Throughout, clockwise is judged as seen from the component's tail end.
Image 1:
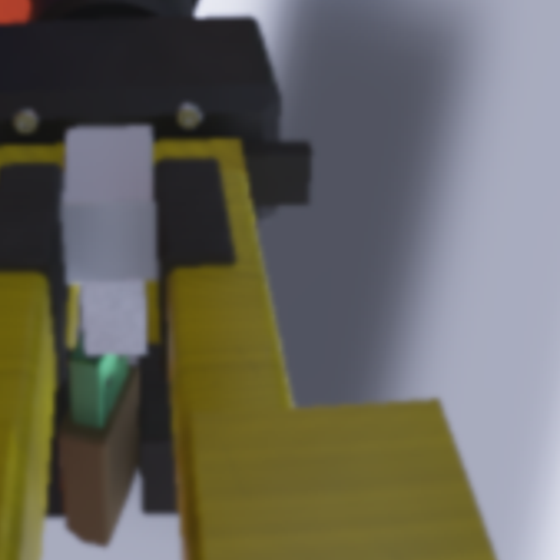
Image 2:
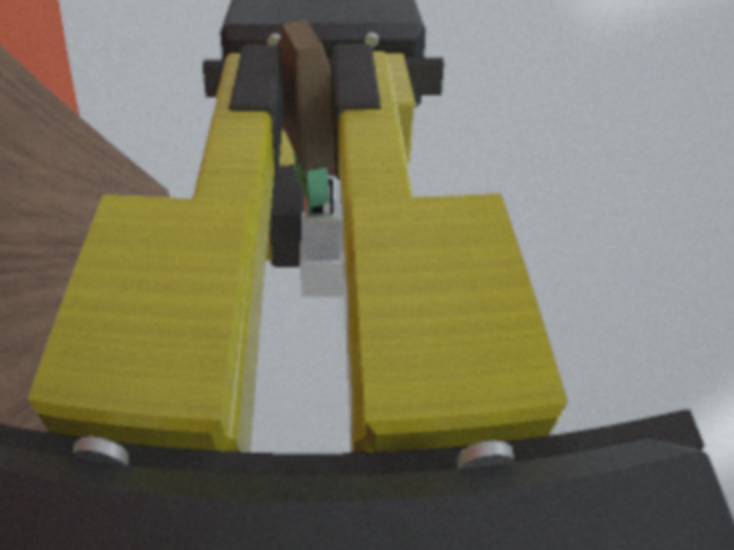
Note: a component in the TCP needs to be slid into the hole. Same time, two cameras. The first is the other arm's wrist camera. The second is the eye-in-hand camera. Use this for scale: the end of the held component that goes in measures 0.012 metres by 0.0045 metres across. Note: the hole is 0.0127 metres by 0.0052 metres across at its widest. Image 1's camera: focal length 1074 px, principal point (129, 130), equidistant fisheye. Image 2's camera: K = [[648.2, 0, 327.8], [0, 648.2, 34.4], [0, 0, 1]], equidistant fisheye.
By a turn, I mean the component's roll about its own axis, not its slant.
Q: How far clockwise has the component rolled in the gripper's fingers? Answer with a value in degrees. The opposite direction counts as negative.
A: -17
